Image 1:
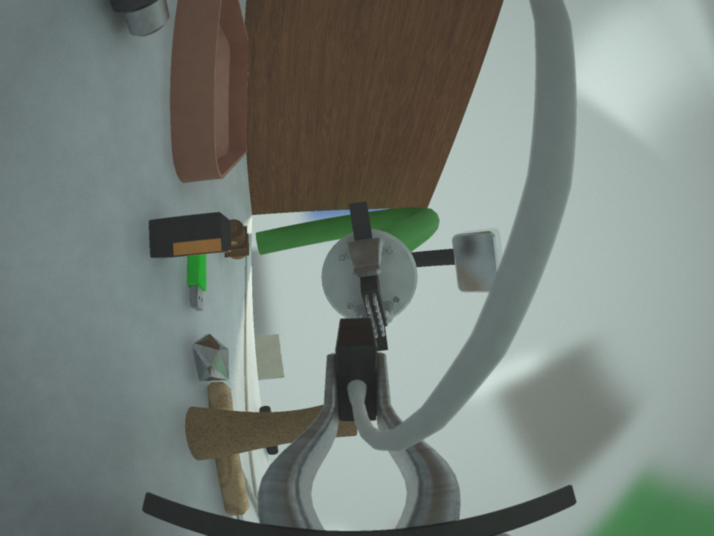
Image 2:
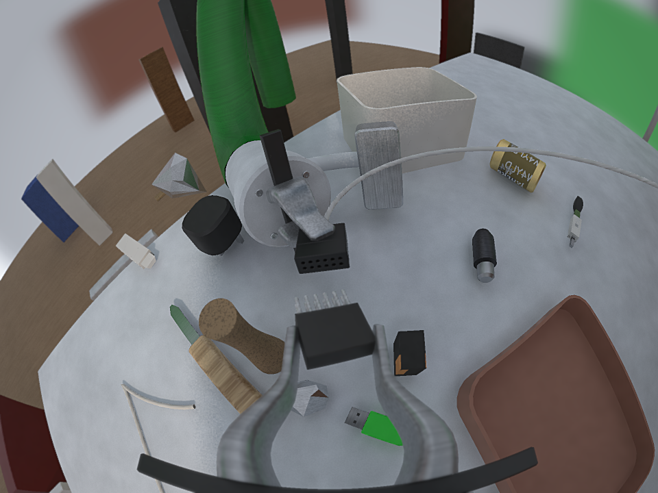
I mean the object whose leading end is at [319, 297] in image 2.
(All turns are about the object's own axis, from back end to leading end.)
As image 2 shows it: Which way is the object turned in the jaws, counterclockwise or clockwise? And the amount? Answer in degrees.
5.1 degrees clockwise
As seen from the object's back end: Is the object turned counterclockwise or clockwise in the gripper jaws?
Clockwise
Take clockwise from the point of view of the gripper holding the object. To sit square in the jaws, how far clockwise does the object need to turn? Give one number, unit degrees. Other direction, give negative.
-5.1
